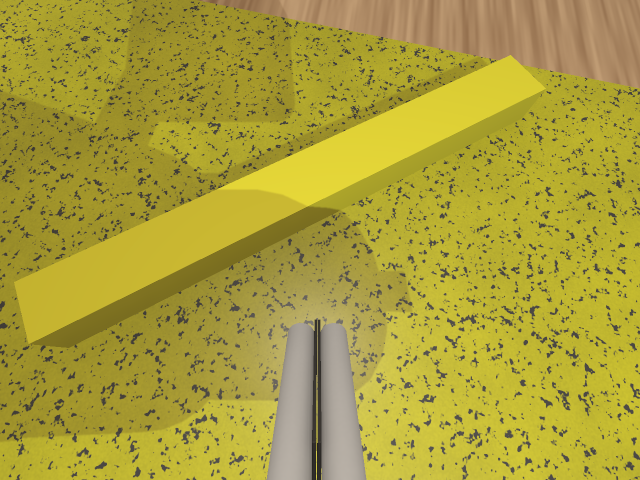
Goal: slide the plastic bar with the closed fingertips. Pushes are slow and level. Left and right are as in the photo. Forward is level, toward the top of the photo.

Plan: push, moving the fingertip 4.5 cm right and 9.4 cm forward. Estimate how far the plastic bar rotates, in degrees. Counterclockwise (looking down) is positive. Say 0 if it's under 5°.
14

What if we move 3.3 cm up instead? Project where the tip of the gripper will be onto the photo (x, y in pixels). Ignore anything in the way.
(317, 317)

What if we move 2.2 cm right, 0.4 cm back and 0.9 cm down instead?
(384, 348)

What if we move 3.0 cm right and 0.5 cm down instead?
(413, 335)

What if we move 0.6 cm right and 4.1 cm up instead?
(348, 310)

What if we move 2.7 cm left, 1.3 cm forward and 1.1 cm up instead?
(221, 280)
